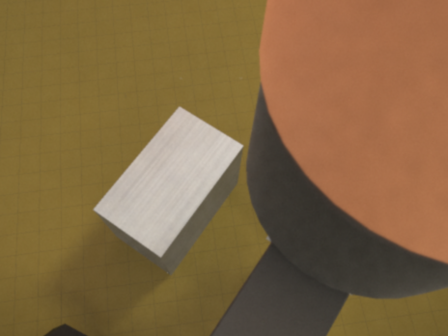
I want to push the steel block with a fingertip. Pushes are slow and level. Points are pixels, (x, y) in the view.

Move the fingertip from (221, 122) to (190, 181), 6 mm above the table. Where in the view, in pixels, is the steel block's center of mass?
(175, 194)

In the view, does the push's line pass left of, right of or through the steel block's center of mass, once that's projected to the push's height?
Through it

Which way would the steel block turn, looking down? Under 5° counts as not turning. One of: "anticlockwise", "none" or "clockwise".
none
